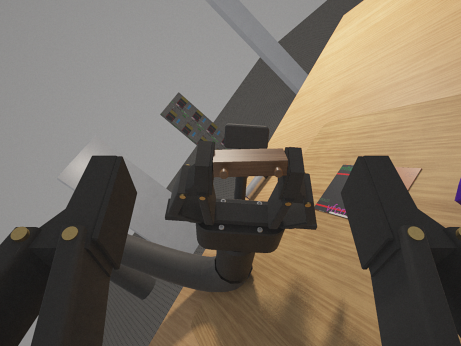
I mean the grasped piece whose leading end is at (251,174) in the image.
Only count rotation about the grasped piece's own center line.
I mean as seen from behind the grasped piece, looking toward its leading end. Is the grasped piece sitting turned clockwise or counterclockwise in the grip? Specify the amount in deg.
5° clockwise

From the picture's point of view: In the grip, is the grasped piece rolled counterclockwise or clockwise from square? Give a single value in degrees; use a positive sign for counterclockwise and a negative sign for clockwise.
5
